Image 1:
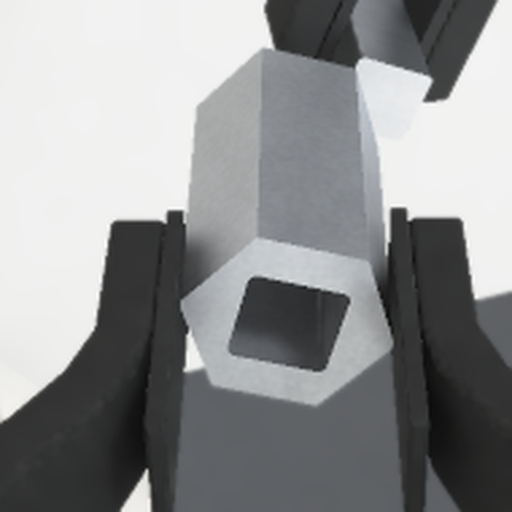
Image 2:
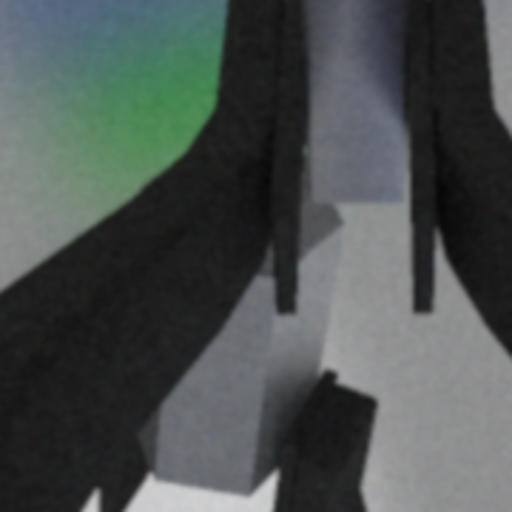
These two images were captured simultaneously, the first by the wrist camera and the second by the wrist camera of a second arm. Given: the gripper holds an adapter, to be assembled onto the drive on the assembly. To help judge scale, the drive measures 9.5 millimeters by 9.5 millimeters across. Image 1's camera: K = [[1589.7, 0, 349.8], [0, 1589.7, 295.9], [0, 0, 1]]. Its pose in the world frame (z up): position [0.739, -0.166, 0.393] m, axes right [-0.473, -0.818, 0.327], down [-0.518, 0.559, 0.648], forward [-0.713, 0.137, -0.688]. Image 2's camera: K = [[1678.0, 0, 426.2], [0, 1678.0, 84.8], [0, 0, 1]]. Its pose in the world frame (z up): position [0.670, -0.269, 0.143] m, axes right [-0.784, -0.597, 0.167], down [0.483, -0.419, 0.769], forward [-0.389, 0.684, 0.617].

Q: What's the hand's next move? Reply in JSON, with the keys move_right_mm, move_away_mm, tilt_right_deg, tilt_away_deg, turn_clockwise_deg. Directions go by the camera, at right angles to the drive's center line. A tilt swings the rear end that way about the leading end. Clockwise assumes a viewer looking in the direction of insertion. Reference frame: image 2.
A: {"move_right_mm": 11.6, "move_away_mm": -3.3, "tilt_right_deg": 7, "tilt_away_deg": -1, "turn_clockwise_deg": 7}
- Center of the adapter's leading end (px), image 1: (288, 126)
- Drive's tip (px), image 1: (381, 100)
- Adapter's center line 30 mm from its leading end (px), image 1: (288, 287)
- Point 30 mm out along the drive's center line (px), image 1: (430, 256)
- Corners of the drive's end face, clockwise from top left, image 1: (360, 56), (434, 78), (401, 142), (329, 122)
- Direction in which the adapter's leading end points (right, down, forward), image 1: [-0.03, -0.61, 0.79]
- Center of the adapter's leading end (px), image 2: (242, 203)
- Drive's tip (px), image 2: (357, 169)
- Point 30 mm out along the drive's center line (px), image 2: (359, 371)
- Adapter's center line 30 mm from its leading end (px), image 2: (221, 391)
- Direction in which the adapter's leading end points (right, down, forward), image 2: [0.15, -0.76, -0.64]
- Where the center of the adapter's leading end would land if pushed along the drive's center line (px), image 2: (238, 152)
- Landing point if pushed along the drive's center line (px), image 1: (280, 92)
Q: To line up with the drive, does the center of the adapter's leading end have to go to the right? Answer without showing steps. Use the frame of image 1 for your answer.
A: Yes
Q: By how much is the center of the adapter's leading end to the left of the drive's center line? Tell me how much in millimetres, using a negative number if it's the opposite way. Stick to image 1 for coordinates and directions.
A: +11.1
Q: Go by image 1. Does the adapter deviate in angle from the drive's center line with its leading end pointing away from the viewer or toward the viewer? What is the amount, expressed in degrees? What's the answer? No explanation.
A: Away, 3.7 degrees
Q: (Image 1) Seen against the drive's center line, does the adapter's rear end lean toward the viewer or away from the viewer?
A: Toward
